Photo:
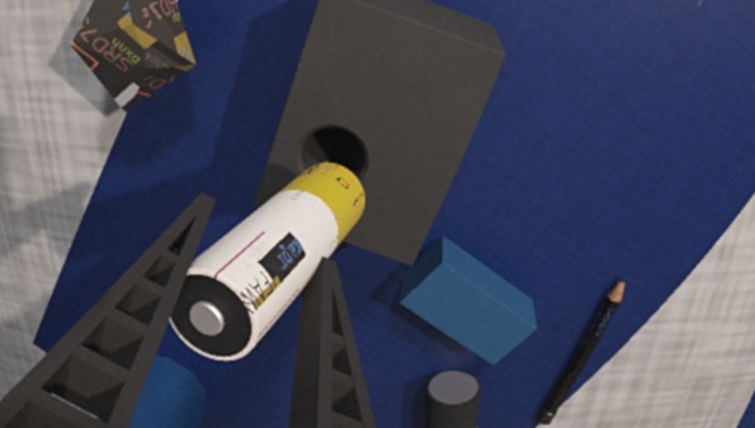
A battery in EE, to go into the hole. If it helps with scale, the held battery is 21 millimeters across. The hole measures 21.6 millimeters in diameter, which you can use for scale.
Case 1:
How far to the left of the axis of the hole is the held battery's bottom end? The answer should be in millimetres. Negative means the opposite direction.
-3.9

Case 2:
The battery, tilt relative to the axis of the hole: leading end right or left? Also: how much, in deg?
11° right

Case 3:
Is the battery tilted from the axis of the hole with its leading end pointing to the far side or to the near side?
far side

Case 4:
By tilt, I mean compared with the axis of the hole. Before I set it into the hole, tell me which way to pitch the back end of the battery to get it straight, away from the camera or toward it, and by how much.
Away from the camera by 2°

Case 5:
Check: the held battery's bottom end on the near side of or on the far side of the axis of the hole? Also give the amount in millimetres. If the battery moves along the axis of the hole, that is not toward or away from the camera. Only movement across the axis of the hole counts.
2.3 mm to the near side

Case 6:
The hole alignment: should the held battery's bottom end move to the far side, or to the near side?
far side
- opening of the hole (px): [332, 159]
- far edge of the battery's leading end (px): [318, 225]
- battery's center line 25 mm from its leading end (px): [297, 230]
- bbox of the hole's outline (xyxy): [300, 129, 364, 188]
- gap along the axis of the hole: 28.8 mm
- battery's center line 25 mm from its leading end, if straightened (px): [313, 240]
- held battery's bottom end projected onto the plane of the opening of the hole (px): [345, 157]
